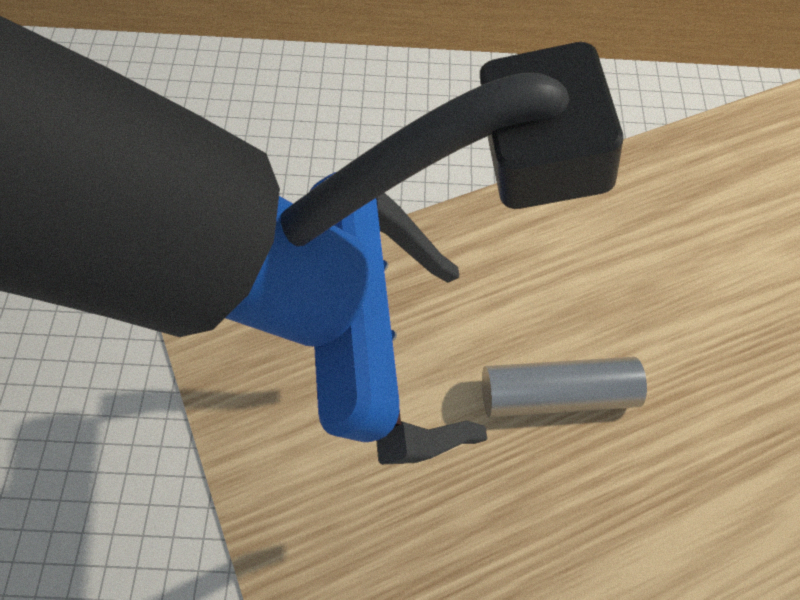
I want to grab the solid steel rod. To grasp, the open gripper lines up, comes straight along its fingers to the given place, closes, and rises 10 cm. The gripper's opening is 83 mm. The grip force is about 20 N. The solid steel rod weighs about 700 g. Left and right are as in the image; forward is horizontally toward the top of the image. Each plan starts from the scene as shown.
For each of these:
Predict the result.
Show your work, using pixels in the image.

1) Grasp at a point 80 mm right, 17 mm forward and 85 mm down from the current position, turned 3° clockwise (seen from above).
Open fingertips: (561, 320) and (582, 441)
Their height above the table: 29 mm
Way in: clear.
The fingers overlap it by 10 mm from their tips.
They meet a corner or a slope.
That's too steep for friction to hold.
Answer: It slips out of the fingers as they lift.

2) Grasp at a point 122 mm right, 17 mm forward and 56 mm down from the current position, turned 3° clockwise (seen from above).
Open fingertips: (638, 302) and (667, 429)
Their height above the table: 58 mm
Way in: clear.
Between the pads: nothing. They close 34 mm to the side of it.
Answer: The fingers miss it, and close on air.

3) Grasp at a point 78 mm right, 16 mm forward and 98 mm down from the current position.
Open fingertips: (551, 330) and (577, 448)
Their height above the table: 16 mm
Way in: clear.
The fingers overlap it by 27 mm from their tips.
Width at the pads: 33 mm
Once gripped, the pads press on it head-on.
Weight: about 700 g
Center of mass: (561, 386)
The pads can hold that.
Answer: It's held firmly, and lifts cleanly.

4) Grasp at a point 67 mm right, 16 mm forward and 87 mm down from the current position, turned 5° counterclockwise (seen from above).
Open fingertips: (532, 323) and (570, 442)
Their height above the table: 28 mm
Way in: clear.
The fingers overlap it by 12 mm from their tips.
They meet a corner or a slope.
That's too steep for friction to hold.
Answer: It slips out of the fingers as they lift.

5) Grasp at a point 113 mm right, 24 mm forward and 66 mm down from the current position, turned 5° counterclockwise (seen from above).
Open fingertips: (607, 299) and (652, 420)
Their height above the table: 48 mm
Way in: clear.
Between the pads: nothing. They close 16 mm short of it.
Answer: The fingers miss it, and close on air.
